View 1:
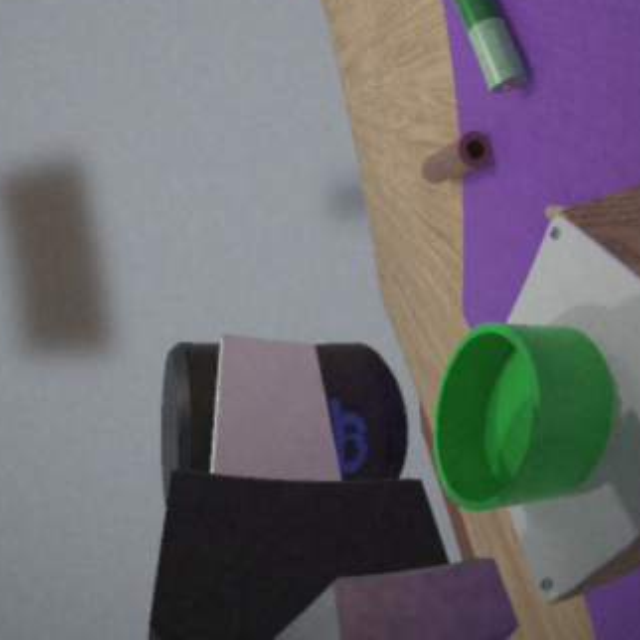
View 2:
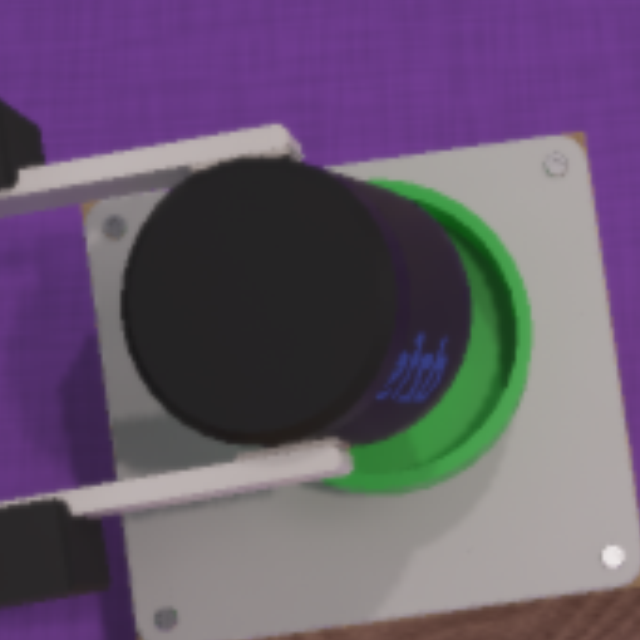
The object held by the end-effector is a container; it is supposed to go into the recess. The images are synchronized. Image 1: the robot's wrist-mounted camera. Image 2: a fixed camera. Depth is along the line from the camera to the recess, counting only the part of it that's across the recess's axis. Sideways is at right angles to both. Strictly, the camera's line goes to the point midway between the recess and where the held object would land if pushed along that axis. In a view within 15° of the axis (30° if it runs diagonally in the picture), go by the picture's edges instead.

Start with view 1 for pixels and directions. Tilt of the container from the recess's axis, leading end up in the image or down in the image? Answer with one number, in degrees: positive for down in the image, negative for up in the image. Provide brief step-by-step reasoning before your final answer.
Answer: Leading end at (363, 425)
30 mm back along its center line: (240, 435)
If it were straight, that would be at (238, 411)
The difference has a component of 22.4 px down in the image
At about 4.25 px/mm, that's 22.4 / 4.25 = 5.3 mm
Its tail end leans asin(5.3 / 30) = 10° that way, so its leading end points up in the image
Answer: -10

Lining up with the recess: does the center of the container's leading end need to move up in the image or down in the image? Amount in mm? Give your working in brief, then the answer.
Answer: Leading end at (363, 425), recess at (477, 417)
Gap along the axis ≈ 33.5 mm
Pushed straight in, it lands at (481, 426)
Its miss has a component of 9.2 px down in the image
Scale that way ≈ 3.63 px/mm
Offset = 9.2 / 3.63 = 2.5 mm
Answer: Up, 2.5 mm

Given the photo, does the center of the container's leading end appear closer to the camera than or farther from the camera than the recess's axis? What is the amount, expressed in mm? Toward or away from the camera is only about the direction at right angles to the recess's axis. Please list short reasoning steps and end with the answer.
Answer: Leading end at (363, 425), recess at (477, 417)
Gap along the axis ≈ 33.5 mm
Pushed straight in, it lands at (481, 426)
Its miss has a component of 4.1 px closer to the camera
Scale that way ≈ 2.01 px/mm
Offset = 4.1 / 2.01 = 2.0 mm
Answer: Closer, 2.0 mm

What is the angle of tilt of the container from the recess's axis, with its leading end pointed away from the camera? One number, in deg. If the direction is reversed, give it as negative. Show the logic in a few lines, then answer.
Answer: If it were straight, the container would be seen about 71° from end-on
It's seen about 61° from end-on
Its tail end leans 71 - 61 = 10° closer to the camera, so its leading end points farther from the camera
Answer: 10
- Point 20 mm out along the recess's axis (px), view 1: (411, 417)
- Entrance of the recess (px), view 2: (376, 333)
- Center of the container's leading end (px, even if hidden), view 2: (347, 315)
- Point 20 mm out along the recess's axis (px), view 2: (371, 321)
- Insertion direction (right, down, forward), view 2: [0.01, 0.08, 1.00]
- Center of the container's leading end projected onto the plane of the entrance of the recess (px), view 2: (357, 335)
